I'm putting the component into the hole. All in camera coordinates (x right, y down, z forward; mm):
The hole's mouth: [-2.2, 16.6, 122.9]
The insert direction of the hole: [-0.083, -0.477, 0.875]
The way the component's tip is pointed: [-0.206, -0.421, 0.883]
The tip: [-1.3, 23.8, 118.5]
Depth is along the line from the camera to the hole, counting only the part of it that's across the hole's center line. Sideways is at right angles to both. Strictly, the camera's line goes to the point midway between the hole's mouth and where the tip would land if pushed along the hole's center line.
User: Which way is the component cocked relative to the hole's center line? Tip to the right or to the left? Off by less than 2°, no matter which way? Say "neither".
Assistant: left

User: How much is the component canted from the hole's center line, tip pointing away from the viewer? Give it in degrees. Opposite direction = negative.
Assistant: 2

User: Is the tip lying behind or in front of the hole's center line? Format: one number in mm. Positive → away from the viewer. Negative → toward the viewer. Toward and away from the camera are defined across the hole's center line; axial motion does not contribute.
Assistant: 4
